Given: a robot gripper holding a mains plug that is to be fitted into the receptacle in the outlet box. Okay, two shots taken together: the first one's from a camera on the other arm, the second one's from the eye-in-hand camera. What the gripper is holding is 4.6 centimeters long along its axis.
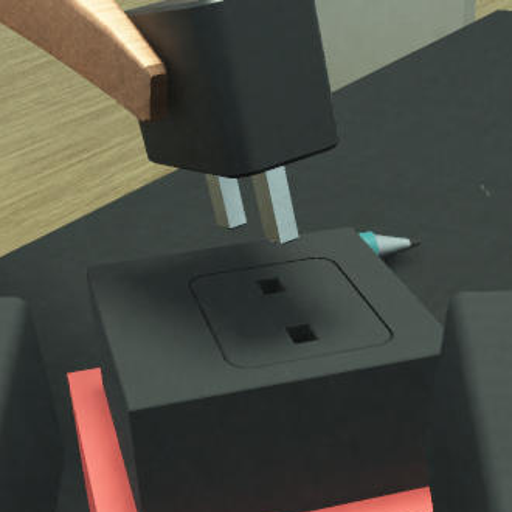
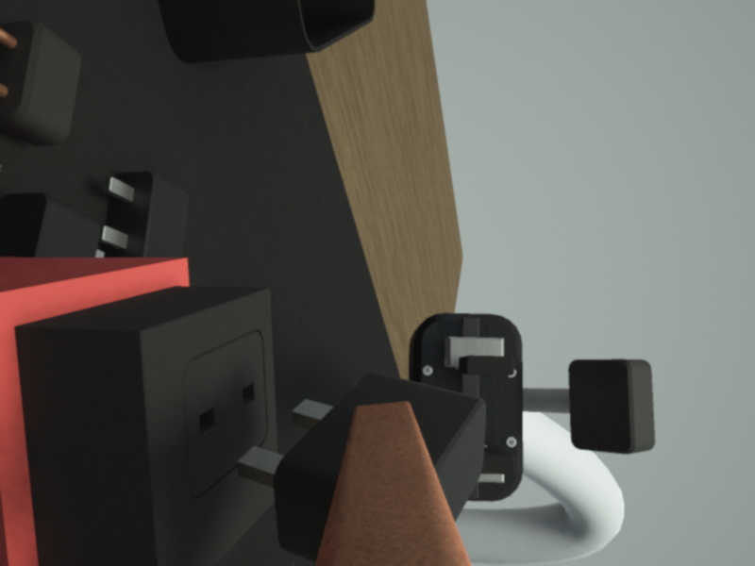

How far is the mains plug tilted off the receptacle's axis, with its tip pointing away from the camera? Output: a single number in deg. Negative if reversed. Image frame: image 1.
-9

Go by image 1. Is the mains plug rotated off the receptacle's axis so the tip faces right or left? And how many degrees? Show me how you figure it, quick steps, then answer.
Tip at [256, 232]
30 mm back along its center line: [223, 84]
If it were straight, that would be at [249, 85]
The difference has a component of 27.0 px left
At about 5.27 px/mm, that's 27.0 / 5.27 = 5.1 mm
Its tail end leans asin(5.1 / 30) = 10° that way, so its tip points right
Answer: right, 10 deg

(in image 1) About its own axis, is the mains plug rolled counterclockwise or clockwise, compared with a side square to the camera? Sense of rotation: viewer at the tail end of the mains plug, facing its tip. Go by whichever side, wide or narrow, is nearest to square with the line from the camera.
counterclockwise

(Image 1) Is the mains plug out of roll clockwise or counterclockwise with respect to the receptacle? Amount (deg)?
counterclockwise, 14 deg

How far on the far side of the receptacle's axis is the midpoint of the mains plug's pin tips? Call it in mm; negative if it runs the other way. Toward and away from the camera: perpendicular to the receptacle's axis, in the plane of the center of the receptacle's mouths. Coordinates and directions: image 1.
5.2

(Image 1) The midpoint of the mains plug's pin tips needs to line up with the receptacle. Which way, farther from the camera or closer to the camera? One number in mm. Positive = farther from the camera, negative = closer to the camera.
-5.2
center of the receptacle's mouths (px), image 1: [285, 307]
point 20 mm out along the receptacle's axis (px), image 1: [282, 217]
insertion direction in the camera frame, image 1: [0.05, 0.85, 0.52]
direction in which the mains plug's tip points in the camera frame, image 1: [0.21, 0.90, 0.38]
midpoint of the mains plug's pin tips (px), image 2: [272, 434]
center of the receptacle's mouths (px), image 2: [230, 406]
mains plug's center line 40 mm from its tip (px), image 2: [423, 482]
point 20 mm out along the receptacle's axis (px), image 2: [302, 411]
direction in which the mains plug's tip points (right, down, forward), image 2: [-0.89, -0.16, 0.43]
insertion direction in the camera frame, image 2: [-0.96, -0.01, 0.27]
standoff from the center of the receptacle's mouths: 14.7 mm
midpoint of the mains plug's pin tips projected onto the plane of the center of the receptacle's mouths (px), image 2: [218, 429]
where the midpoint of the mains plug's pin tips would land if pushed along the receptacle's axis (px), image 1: [259, 297]

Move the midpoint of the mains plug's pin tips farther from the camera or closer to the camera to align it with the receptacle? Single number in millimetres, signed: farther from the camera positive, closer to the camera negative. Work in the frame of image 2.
4.6

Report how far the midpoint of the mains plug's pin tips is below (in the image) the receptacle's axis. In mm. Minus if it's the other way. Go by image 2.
5.9

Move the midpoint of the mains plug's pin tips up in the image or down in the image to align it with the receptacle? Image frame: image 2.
up
